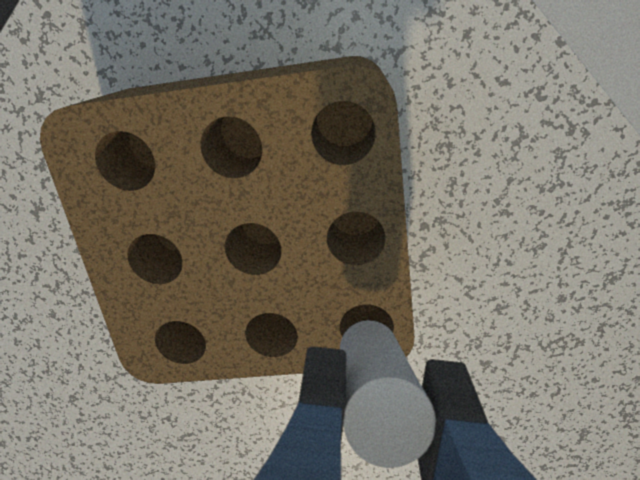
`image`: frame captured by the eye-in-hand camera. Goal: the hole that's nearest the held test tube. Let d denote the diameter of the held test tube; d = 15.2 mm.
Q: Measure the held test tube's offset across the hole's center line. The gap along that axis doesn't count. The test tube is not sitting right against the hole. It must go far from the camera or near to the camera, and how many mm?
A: Far from the camera, by 3 mm.
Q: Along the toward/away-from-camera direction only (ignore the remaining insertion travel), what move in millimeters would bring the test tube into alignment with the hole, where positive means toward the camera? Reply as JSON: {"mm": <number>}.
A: {"mm": -3}
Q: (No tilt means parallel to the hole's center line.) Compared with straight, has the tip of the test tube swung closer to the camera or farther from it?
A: farther
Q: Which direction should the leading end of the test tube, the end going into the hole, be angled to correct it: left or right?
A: right
